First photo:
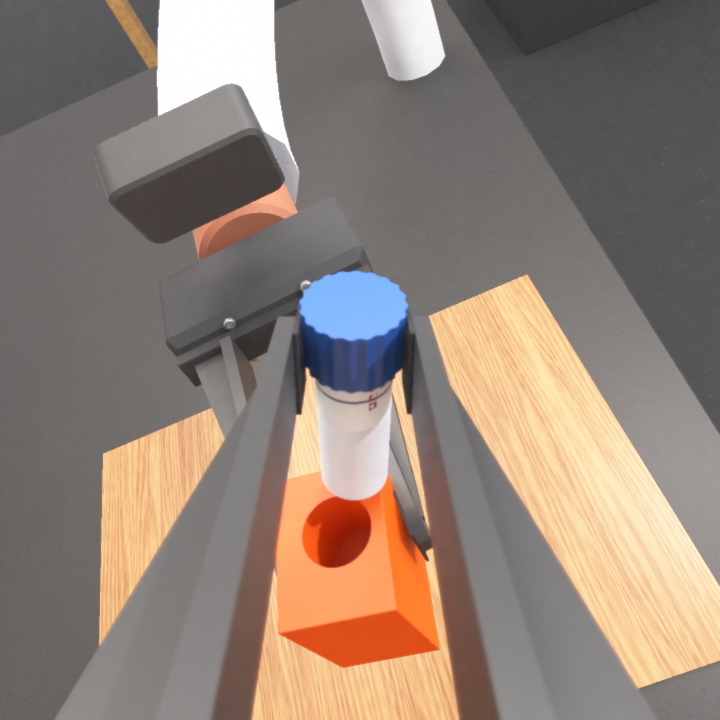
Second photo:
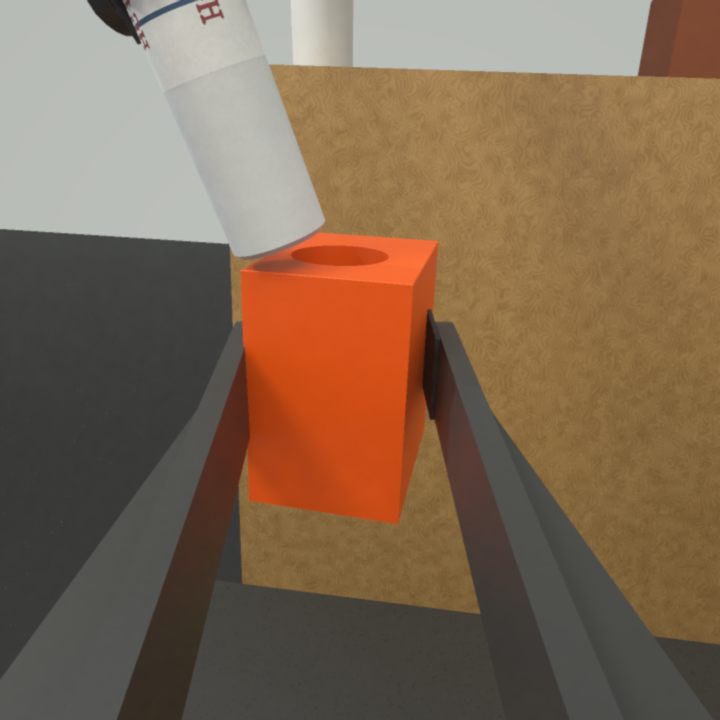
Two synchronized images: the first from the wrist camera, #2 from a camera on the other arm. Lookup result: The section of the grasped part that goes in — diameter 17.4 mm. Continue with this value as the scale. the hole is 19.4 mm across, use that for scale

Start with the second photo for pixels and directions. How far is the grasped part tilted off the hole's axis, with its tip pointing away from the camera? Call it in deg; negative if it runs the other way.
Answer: 2
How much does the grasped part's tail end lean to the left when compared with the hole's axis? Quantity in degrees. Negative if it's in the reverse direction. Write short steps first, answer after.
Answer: Tip at [281, 241]
30 mm back along its center line: [211, 66]
If it were straight, that would be at [278, 56]
The difference has a component of 66.9 px to the left
At about 6.3 px/mm, that's 66.9 / 6.3 = 10.6 mm
Its tail end leans asin(10.6 / 30) = 21° that way, so its tip points to the right
=> 21
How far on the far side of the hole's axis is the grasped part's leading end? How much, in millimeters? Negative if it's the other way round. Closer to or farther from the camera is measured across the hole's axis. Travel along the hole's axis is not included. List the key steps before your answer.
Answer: The second photo: tip at [281, 241], hole at [339, 255]
The first photo: tip at [354, 474], hole at [336, 530]
Let g be the gap along the axis, d the offset away from the second photo's camera, and s the offset to the right in the second photo
s ≈ -11.0 mm
In the second photo it looks 2.1 mm out along the axis: 0.98 g + 0.2 d + 0.01 s = 2.1
In the first photo it looks 6.7 mm out along the axis: 0.48 g - 0.82 d + 0.31 s = 6.7
Solving: g = 4.3 mm, d = -9.8 mm
=> -9.8
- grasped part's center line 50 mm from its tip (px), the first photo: [353, 334]
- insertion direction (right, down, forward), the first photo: [0.32, 0.55, 0.77]
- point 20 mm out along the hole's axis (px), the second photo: [342, 148]
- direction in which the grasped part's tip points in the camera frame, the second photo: [0.32, 0.86, 0.40]
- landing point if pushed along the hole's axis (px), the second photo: [281, 265]
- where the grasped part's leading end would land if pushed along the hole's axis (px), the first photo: [359, 480]
